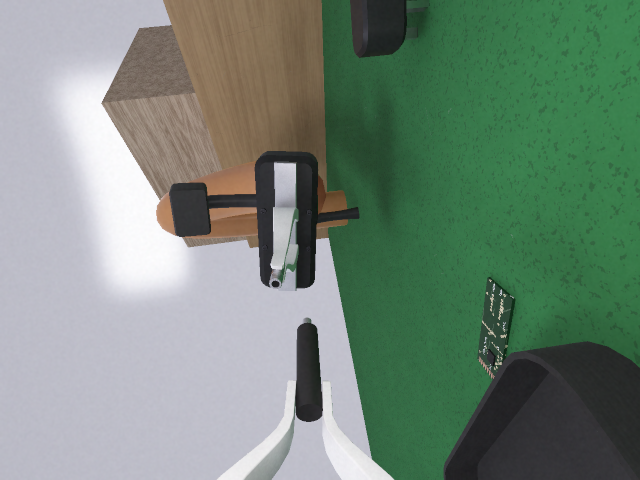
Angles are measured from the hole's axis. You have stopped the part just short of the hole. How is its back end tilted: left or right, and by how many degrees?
Right, 3°
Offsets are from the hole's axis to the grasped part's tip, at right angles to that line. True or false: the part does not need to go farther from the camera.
False
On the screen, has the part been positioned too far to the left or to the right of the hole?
It has been positioned too far to the right.
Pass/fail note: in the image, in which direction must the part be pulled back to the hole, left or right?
Left
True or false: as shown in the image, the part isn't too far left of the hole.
True
